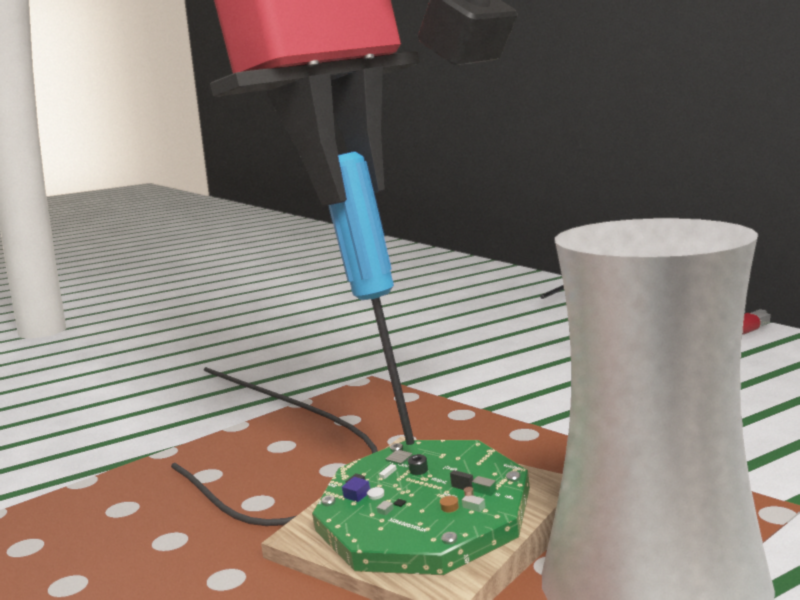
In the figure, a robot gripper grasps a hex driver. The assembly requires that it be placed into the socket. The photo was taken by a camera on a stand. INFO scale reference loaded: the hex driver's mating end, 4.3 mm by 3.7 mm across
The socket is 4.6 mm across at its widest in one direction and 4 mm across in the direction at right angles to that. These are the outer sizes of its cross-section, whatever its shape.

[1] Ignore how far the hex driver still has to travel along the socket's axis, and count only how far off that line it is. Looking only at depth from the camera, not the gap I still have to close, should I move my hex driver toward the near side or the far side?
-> Toward the near side.
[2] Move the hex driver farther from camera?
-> No
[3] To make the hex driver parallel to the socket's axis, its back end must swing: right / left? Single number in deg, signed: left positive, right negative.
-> -5
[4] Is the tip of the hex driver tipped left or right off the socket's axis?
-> Right
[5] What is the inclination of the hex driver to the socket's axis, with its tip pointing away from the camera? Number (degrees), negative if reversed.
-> -11
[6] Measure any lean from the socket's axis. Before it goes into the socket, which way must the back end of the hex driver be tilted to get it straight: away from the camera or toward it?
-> The back end must be tilted 11° toward the camera.
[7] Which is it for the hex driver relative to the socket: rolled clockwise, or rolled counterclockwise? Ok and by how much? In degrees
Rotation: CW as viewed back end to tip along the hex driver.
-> Unclear from this view: somewhere between 23 degrees clockwise and 27 degrees counterclockwise. I'd look again from closer, or from another side.
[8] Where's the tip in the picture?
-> x=410, y=443
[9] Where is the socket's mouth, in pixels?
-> x=417, y=458
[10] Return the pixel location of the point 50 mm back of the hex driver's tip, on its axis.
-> x=386, y=343
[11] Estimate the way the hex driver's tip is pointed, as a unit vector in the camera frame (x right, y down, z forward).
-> [0.23, 0.96, 0.15]
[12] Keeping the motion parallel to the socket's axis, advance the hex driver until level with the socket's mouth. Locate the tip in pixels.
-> x=411, y=446
